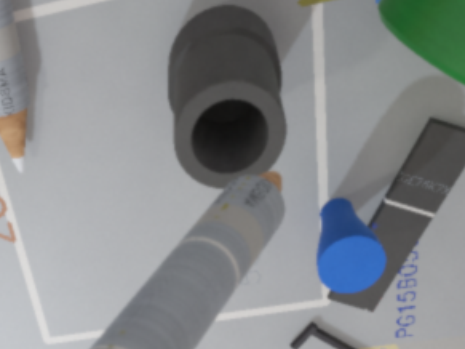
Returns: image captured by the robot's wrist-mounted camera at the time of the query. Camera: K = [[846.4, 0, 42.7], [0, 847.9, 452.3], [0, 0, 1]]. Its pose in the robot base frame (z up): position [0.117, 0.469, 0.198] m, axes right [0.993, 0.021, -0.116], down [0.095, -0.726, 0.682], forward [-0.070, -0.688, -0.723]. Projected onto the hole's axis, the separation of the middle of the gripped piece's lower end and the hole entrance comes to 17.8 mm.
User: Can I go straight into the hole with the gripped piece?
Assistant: No. Swing the gripped piece's back end 20° to the right and 7° away from the viewer, pivoting on its leading end. Shift the gripped piece 11.4 mm to the left and 4.6 mm toward the viewer. Then slide it straight in.
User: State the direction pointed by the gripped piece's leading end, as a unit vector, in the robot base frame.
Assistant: [0.37, 0.00, -0.93]
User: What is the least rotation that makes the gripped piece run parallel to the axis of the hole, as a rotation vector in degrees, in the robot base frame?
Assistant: [0, 22, 0]
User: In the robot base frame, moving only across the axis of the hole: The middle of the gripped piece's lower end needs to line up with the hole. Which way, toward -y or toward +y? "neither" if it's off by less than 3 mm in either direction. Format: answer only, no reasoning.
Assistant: neither
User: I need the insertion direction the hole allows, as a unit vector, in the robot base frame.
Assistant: [0.00, 0.00, -1.00]
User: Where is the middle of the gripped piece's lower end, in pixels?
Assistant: [279, 171]
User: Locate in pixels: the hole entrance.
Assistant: [229, 137]
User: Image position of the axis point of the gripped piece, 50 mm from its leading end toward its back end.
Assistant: [214, 257]
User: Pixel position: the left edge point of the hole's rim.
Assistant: [191, 146]
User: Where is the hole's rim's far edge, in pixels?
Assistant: [235, 172]
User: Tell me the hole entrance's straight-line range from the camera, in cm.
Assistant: 25.6 cm
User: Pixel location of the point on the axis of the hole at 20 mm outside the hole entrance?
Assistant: [232, 169]
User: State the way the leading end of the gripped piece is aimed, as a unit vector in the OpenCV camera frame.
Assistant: [0.47, -0.60, 0.65]
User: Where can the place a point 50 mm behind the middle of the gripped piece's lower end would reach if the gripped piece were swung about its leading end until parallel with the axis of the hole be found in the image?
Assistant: [298, 272]
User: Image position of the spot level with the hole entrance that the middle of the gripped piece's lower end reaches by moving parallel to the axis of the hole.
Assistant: [273, 143]
